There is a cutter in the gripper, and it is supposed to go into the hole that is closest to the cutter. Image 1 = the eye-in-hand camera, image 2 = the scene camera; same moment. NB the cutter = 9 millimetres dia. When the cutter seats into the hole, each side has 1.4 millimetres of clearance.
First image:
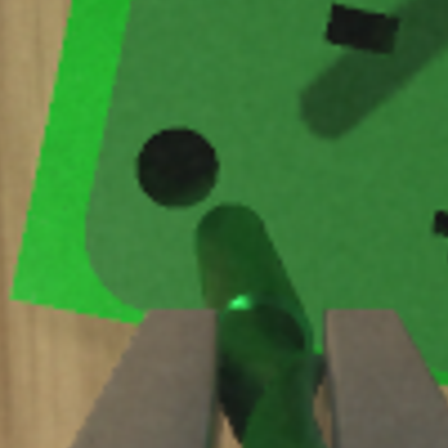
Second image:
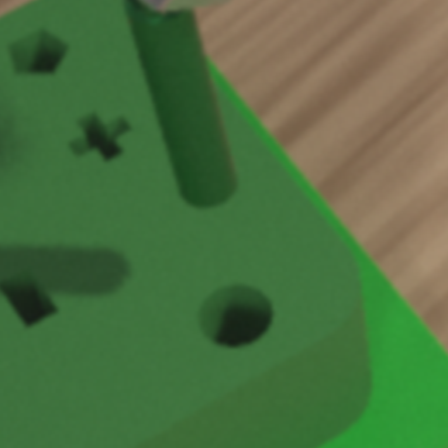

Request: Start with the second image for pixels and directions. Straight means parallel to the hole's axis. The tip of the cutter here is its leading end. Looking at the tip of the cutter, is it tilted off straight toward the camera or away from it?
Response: Toward

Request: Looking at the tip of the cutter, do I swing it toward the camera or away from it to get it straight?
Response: Away

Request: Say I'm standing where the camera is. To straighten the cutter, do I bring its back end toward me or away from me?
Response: Toward

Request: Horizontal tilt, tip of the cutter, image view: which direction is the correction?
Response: Left

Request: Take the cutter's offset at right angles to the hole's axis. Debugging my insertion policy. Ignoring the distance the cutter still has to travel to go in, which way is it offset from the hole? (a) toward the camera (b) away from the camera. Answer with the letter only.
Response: b

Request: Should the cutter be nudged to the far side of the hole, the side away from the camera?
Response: No

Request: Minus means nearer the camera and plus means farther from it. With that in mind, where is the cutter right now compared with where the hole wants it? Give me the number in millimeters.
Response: +9 mm
